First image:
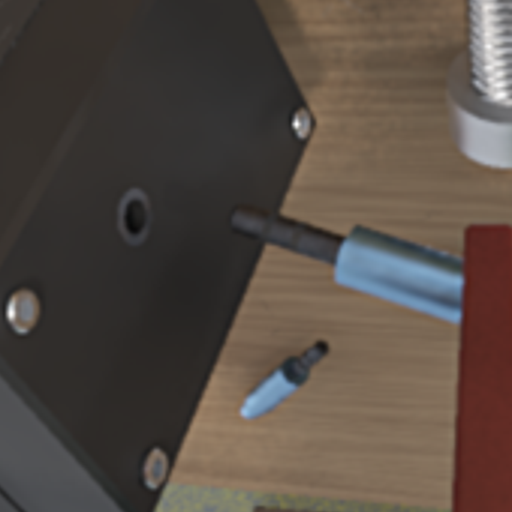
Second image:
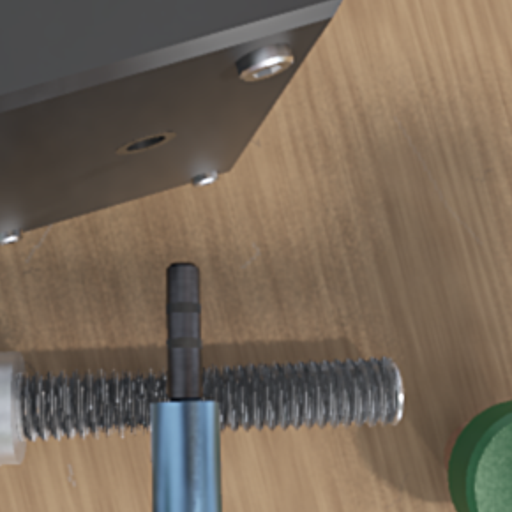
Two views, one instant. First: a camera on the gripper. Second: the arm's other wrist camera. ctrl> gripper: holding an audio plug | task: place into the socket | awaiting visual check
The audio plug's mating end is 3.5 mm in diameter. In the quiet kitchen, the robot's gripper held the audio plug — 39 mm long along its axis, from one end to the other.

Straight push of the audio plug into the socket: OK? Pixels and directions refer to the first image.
Not yet. Tilt the audio plug's tail end 17.8 deg toward the top of the picture and 6.3 deg to the near side, pivoting on its tip. Then guide it straight in.
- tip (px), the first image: (235, 216)
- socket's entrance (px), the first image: (134, 216)
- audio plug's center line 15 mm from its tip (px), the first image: (357, 256)
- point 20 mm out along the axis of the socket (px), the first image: (291, 215)
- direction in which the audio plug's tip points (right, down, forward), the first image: [-0.93, -0.28, 0.23]
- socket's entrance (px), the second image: (145, 143)
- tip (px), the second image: (182, 264)
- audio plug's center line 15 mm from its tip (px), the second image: (185, 413)
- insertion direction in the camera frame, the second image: [-0.29, -0.96, 0.02]
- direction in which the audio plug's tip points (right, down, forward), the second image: [-0.02, -0.98, 0.20]
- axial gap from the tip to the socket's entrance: 13.0 mm
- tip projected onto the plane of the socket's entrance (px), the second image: (145, 143)
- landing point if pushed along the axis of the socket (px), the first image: (134, 216)
